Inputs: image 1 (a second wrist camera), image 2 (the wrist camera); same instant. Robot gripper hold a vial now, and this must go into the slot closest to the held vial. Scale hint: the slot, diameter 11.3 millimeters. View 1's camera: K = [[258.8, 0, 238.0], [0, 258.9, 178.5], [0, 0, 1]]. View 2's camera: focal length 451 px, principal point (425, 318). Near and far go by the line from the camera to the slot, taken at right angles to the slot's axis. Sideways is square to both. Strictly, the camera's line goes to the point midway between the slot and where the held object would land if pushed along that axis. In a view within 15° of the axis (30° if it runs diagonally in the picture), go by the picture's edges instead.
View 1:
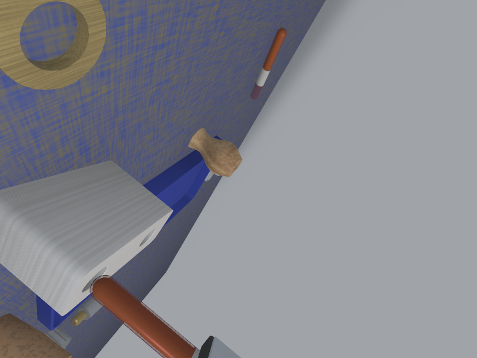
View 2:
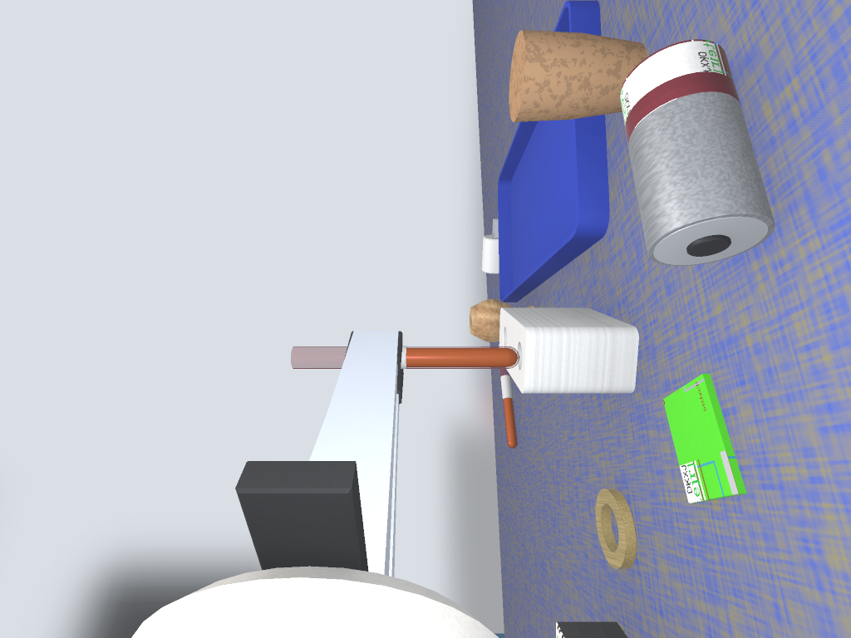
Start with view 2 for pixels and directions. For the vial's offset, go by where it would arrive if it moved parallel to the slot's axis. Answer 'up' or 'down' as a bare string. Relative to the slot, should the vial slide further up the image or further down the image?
up

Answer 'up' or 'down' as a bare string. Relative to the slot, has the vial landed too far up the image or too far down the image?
down

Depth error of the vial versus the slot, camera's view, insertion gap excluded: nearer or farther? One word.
nearer
